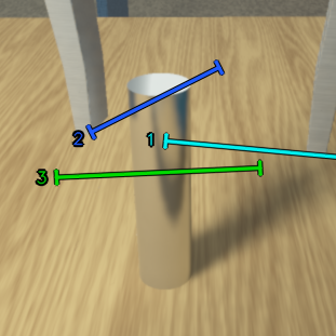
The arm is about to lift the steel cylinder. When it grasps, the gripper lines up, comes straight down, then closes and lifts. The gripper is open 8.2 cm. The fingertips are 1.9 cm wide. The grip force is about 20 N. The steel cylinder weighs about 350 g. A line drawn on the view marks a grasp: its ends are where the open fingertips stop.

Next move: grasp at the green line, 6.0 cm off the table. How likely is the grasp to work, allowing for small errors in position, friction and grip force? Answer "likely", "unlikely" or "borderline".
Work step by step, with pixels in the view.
Open fingertips: (56, 177) and (260, 167)
Way in: clear.
The fingers overlap it by 3.3 cm from their tips.
Width at the pads: 2.4 cm
Once gripped, the pads press on it about 10° from head-on.
Weight: about 350 g
Center of mass: (162, 187), 0.8 cm horizontally from the middle of where it's gripped
The pads can hold that.
Answer: likely
